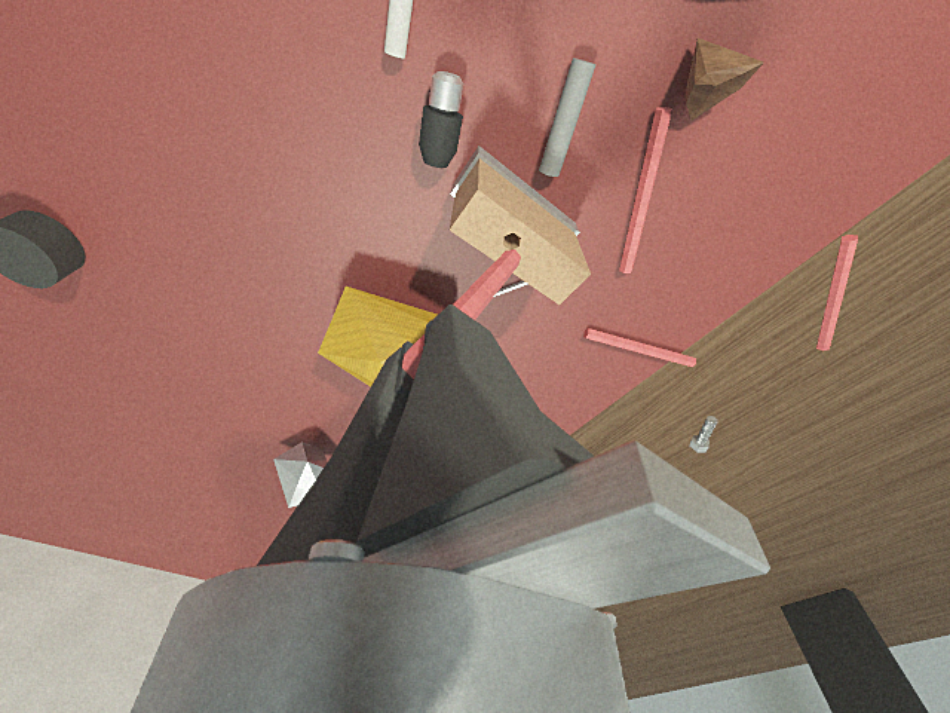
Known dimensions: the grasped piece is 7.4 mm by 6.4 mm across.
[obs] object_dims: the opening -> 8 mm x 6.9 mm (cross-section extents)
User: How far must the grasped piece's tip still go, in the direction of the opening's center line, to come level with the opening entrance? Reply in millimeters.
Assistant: 20.2 mm
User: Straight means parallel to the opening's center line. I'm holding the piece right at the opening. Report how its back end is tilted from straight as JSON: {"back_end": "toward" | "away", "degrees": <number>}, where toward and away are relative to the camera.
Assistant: {"back_end": "toward", "degrees": 13}
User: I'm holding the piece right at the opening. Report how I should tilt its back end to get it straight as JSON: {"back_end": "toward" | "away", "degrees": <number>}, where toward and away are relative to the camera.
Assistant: {"back_end": "away", "degrees": 13}
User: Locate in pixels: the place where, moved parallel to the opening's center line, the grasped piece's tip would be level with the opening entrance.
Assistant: [509, 235]
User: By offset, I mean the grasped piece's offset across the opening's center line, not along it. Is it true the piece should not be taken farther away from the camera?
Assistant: No
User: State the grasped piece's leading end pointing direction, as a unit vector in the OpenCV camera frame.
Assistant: [0.33, -0.48, 0.81]
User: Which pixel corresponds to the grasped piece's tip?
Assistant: [512, 258]
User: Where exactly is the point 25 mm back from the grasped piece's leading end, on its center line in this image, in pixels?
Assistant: [492, 280]
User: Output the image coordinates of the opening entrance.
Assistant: [511, 241]
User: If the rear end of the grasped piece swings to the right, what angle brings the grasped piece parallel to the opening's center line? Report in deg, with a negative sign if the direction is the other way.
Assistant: 16
